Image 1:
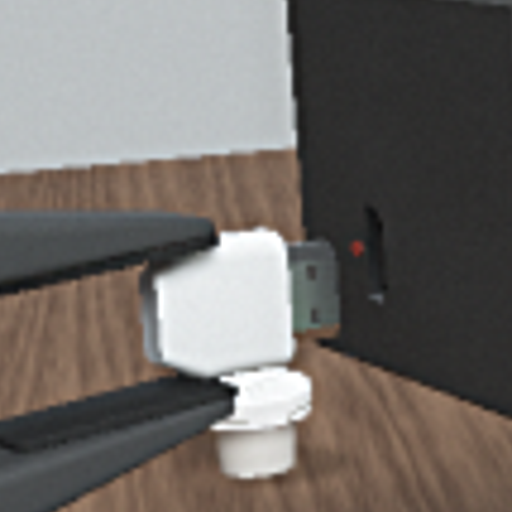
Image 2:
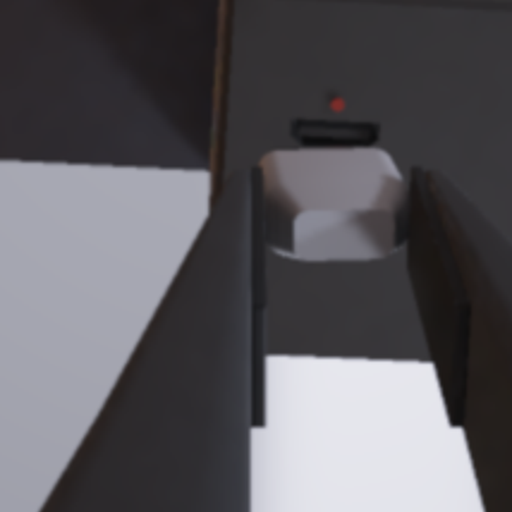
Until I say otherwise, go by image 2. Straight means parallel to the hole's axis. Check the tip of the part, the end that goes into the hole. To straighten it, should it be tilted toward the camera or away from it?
Toward the camera

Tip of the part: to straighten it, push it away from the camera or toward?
Toward

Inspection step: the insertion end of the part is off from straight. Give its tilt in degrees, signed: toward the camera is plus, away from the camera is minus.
-3°

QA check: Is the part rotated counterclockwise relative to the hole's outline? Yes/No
Yes

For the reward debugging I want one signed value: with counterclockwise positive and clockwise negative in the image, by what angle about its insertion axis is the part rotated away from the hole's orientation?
4°

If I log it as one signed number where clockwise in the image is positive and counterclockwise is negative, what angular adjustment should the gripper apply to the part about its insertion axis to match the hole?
4°

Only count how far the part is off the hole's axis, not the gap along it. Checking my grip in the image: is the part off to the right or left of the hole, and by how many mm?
Left, 4 mm

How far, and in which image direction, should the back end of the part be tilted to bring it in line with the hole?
3° to the left

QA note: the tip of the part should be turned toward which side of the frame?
Right
